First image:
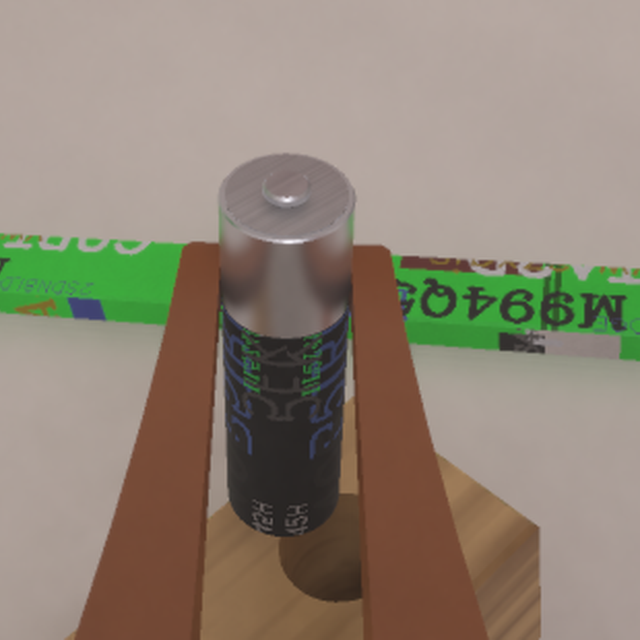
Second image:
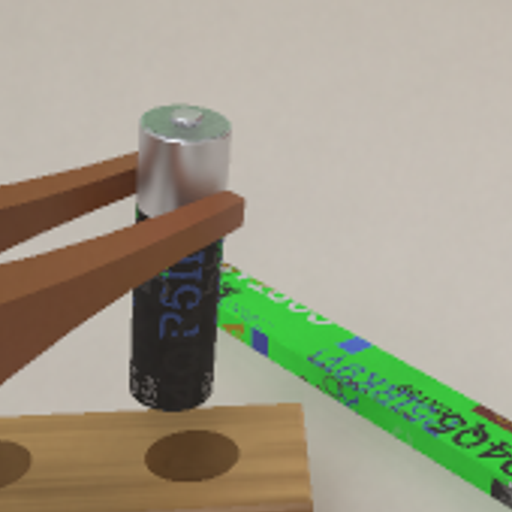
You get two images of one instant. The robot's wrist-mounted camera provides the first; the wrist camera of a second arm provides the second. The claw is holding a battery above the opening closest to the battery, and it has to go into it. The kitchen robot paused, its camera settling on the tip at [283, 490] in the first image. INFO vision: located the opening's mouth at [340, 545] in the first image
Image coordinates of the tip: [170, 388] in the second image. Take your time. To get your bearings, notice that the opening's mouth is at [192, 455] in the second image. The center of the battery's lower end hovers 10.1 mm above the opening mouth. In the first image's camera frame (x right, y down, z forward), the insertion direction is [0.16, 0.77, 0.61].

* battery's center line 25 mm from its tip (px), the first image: [284, 357]
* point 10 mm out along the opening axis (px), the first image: [331, 500]
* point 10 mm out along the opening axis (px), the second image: [189, 405]
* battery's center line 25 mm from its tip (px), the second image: [178, 263]
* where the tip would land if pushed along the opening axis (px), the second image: [174, 439]
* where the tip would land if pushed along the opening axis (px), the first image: [293, 536]
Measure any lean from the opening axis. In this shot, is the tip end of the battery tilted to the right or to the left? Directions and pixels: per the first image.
It's tilted to the left.
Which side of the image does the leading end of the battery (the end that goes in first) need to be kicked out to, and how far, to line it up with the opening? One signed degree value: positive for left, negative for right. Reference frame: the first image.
-8°
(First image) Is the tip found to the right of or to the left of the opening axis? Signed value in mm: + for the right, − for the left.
-6
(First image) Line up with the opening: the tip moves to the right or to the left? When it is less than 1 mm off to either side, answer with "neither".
right
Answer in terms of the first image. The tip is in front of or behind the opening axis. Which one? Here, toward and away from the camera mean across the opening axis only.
behind
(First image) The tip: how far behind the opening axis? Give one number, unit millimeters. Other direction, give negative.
3
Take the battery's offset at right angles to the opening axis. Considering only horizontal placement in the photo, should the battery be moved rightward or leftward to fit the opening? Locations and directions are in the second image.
It should be moved rightward.
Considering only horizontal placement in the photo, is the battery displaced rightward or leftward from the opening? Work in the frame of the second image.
It's displaced leftward.
